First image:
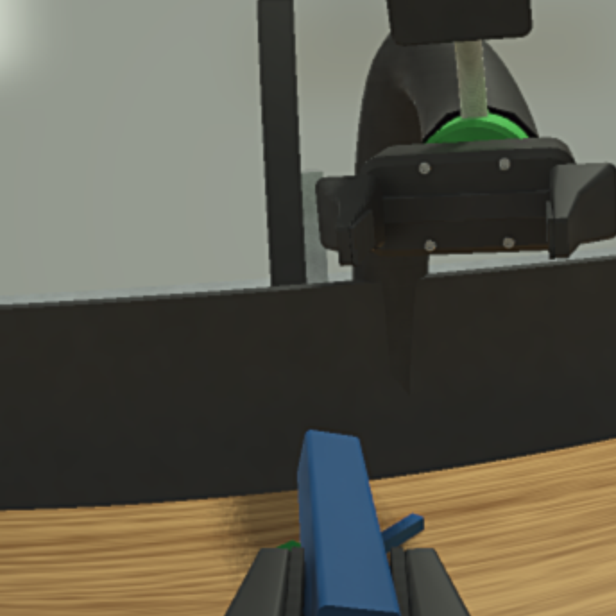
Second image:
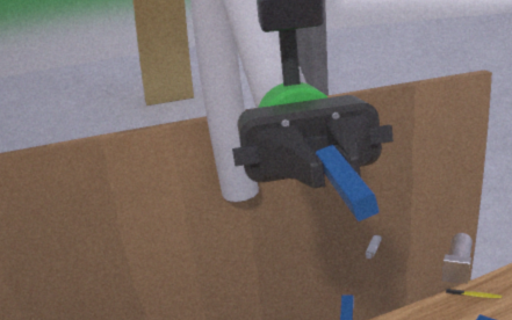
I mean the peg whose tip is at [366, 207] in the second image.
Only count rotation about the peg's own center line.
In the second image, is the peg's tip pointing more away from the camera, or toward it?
Toward

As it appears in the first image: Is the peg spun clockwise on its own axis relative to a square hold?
Yes

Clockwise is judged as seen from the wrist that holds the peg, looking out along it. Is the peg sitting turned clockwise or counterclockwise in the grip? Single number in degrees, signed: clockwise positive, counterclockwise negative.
11

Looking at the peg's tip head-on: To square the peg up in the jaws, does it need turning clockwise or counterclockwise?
Clockwise

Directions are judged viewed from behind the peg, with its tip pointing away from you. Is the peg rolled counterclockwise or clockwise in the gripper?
Clockwise
